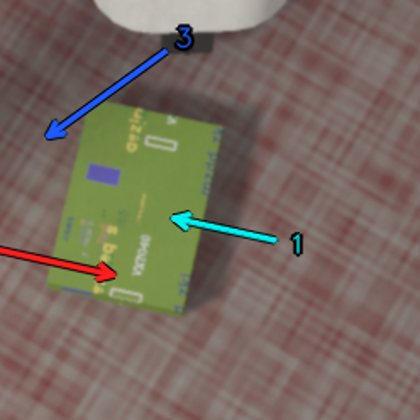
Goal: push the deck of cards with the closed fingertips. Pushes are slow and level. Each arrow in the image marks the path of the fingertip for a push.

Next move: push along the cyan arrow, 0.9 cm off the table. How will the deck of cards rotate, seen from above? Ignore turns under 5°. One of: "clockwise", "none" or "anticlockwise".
none
